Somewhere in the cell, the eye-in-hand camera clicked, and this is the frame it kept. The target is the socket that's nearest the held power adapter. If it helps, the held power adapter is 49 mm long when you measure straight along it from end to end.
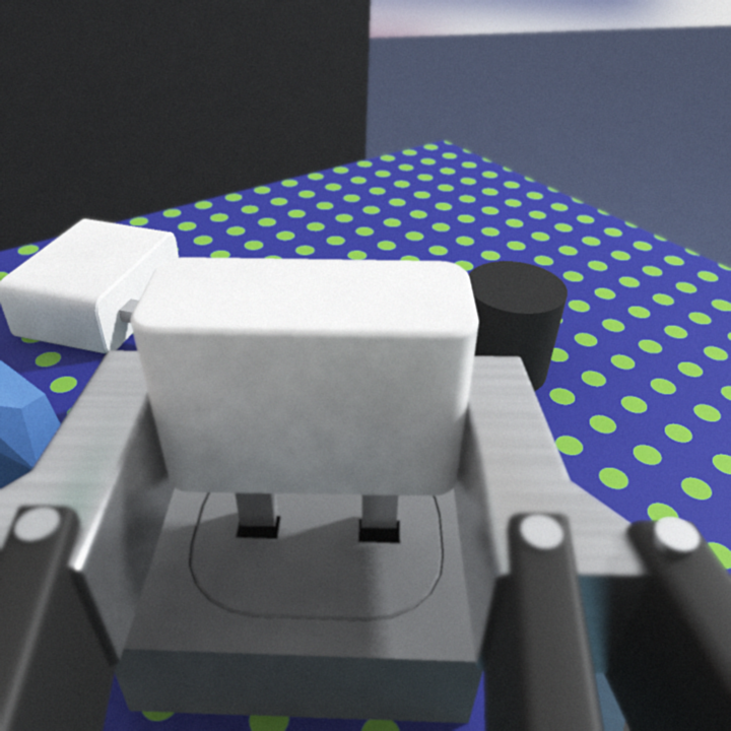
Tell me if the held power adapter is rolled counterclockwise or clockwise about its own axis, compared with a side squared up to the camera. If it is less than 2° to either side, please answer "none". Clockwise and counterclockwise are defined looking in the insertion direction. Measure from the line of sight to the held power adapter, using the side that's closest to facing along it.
clockwise
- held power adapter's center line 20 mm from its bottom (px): [315, 441]

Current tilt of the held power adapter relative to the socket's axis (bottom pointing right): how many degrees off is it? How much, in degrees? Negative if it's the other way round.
1
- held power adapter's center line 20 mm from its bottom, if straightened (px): [317, 441]
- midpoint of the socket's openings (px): [319, 528]

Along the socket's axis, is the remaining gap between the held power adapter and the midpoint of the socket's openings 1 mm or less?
yes
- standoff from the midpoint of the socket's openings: 0.4 mm
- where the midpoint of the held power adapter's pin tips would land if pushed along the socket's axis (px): [319, 521]
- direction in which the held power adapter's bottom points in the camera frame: [-0.01, 0.79, 0.62]

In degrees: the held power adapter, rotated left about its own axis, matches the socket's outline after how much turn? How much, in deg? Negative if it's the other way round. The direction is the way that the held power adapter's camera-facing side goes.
1

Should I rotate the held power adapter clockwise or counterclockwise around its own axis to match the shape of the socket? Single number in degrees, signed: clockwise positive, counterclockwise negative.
1

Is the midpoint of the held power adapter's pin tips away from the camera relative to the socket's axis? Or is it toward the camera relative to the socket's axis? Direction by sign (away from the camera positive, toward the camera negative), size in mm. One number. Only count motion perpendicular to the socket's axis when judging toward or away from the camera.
1.7

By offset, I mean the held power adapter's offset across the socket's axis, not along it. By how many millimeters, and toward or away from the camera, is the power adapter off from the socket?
1.7 mm away from the camera.
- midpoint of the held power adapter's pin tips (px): [319, 519]
